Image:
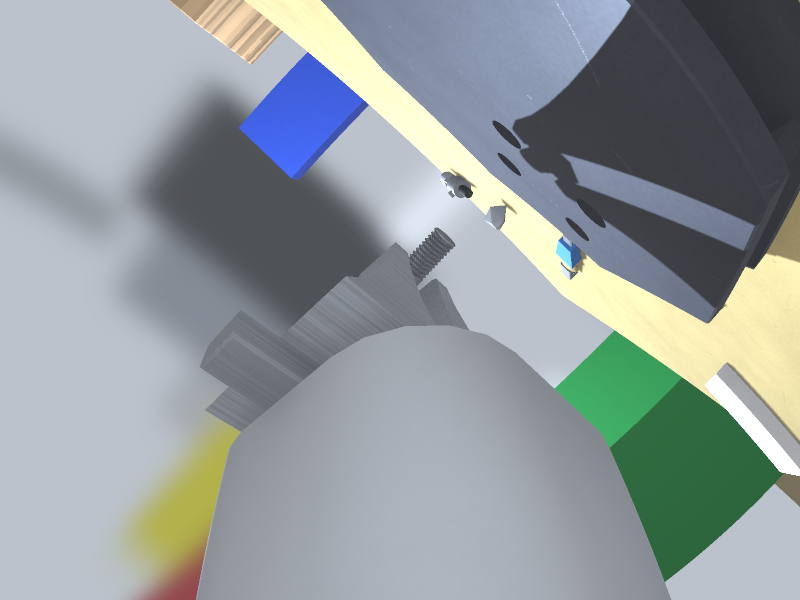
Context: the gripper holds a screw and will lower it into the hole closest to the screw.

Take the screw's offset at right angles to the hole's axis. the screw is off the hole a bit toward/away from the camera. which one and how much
toward, 4.0 mm

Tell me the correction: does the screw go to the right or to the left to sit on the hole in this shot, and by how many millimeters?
To the left, 1.6 millimeters

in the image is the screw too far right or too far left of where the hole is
too far right

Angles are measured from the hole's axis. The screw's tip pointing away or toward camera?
toward

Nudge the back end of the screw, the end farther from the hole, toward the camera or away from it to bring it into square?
Toward the camera

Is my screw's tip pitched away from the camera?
No.
